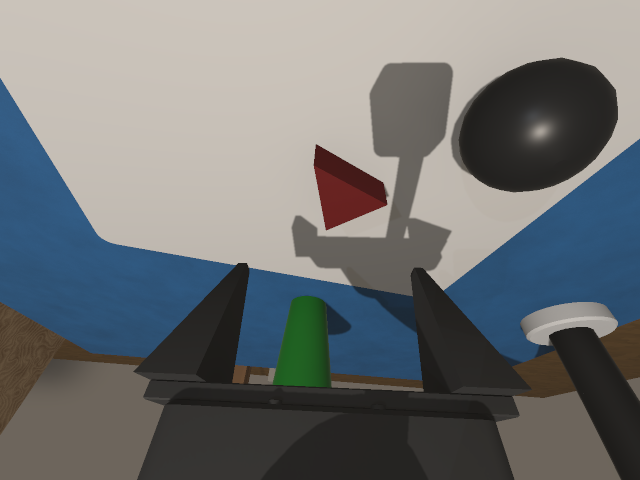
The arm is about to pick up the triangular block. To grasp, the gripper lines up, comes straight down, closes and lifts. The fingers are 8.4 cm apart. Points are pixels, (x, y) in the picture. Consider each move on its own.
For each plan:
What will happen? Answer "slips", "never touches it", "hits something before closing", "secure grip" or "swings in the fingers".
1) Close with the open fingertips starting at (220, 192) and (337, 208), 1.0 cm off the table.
hits something before closing
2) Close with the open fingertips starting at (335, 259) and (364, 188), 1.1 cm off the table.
hits something before closing
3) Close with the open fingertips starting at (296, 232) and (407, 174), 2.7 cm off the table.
never touches it
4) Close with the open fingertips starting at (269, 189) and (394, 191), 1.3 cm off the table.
secure grip
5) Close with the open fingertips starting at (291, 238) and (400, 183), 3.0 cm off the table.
never touches it
